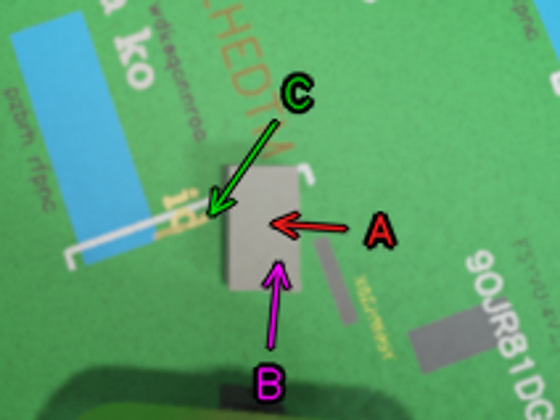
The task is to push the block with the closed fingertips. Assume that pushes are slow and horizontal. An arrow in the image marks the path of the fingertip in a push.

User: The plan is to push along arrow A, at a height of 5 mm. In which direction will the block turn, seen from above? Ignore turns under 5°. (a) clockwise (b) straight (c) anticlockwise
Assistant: b
